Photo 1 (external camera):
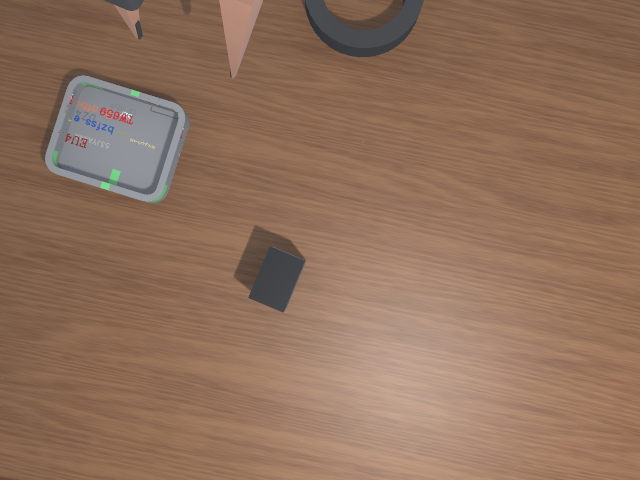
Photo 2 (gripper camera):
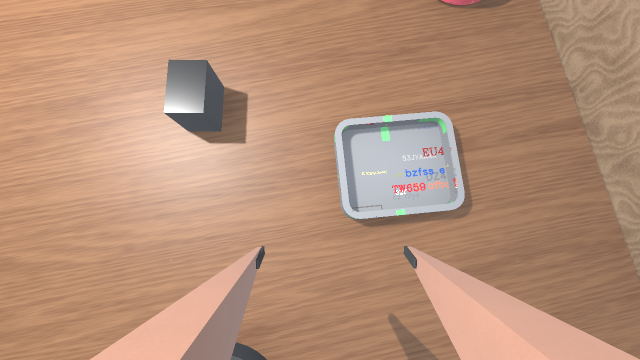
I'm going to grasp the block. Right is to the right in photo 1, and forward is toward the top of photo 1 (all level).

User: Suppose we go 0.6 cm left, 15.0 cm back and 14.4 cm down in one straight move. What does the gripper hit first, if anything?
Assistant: The table
